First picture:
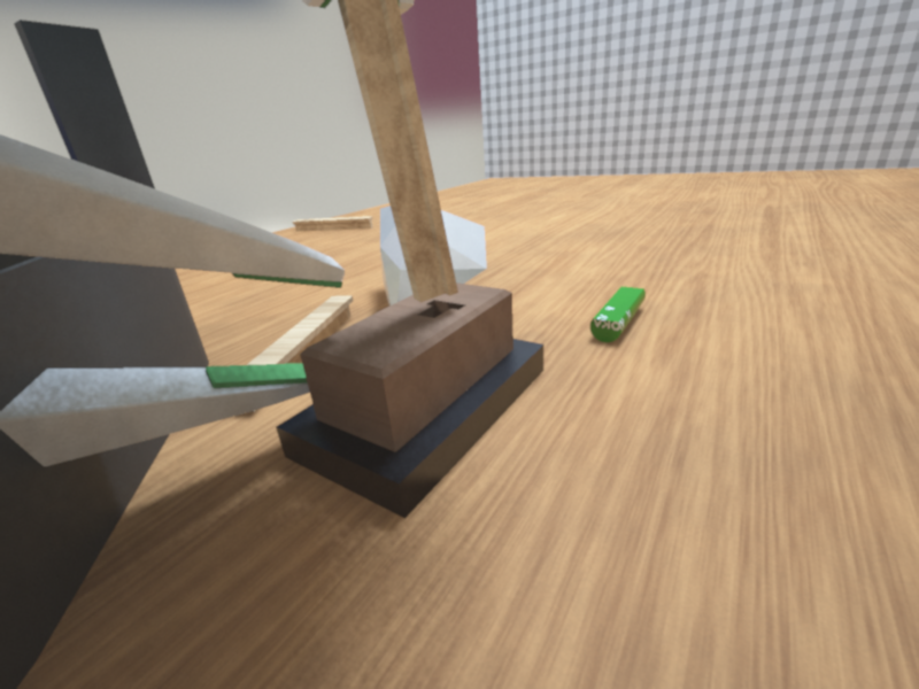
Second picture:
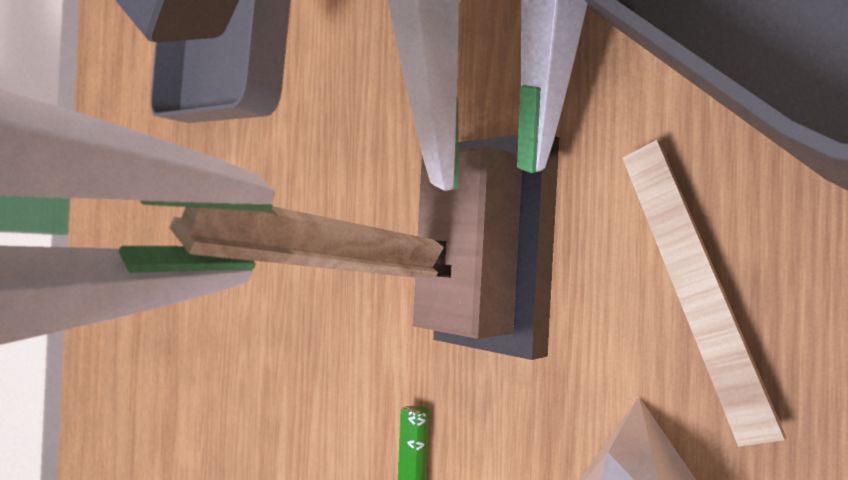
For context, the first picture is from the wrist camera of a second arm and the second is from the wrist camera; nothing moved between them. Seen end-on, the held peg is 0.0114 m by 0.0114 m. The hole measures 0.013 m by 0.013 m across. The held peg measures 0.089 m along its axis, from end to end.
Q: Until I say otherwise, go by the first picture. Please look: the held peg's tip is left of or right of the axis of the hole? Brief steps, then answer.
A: Leading end at (433, 294), hole at (438, 309)
Gap along the axis ≈ 4.8 mm
Pushed straight in, it lands at (435, 309)
Its miss has a component of 2.5 px left
Scale that way ≈ 3.21 px/mm
Offset = 2.5 / 3.21 = 0.8 mm
So: left
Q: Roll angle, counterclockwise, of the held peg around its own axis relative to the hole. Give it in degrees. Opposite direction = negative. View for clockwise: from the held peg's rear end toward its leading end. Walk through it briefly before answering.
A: Across its leading end, its midline runs from (417, 300) to (450, 288)
Matched to the hole, that would run from (422, 302) to (444, 287)
So it's rolled about 29° clockwise
So: -29
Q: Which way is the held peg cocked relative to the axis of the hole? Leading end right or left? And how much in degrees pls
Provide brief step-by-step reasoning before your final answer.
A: Leading end at (433, 294)
50 mm back along its center line: (391, 114)
If it were straight, that would be at (414, 111)
The difference has a component of 23.0 px left
At about 3.88 px/mm, that's 23.0 / 3.88 = 5.9 mm
Its rear end leans asin(5.9 / 50) = 7° that way, so its leading end points right
So: right, 7°
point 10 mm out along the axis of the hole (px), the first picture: (434, 278)
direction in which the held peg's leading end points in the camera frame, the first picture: [0.19, 0.88, 0.43]
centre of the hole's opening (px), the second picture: (438, 258)
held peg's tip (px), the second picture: (430, 257)
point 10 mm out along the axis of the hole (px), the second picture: (418, 257)
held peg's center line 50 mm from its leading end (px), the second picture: (323, 239)
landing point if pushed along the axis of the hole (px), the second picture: (439, 257)
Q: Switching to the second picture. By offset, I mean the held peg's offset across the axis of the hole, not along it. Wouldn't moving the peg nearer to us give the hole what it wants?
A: No
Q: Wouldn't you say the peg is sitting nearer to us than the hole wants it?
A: Yes
